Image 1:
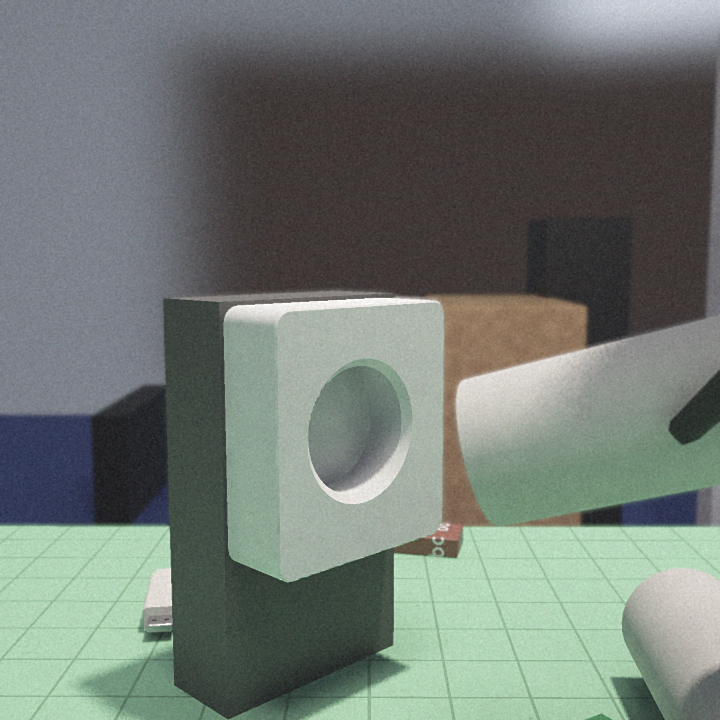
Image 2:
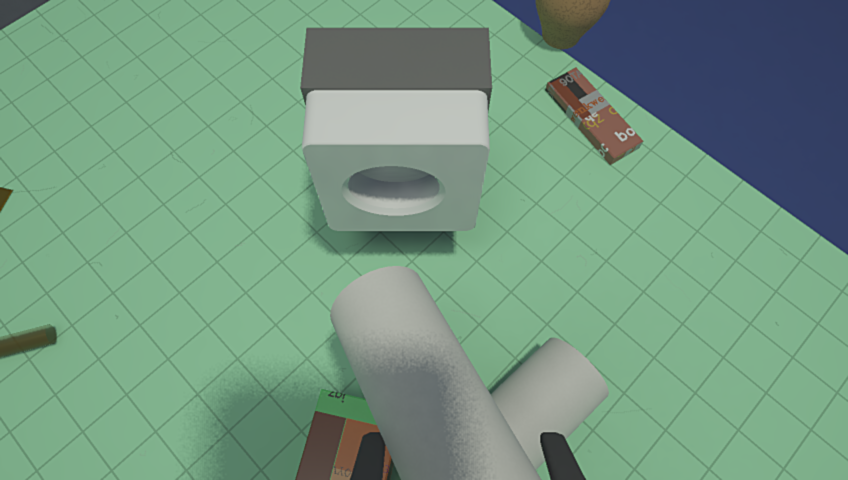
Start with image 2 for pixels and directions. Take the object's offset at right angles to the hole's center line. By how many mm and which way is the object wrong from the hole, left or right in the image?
4 mm left
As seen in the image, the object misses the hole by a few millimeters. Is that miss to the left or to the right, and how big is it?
To the left, 4 mm
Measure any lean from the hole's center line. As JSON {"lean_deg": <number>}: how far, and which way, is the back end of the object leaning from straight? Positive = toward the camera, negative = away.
{"lean_deg": 20}
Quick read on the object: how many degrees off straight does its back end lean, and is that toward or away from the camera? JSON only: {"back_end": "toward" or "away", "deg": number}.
{"back_end": "toward", "deg": 20}
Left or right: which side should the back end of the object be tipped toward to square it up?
Left
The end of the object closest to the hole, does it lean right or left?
It leans left.
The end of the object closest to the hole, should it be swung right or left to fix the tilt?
It should be swung right.
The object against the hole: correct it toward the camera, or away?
away
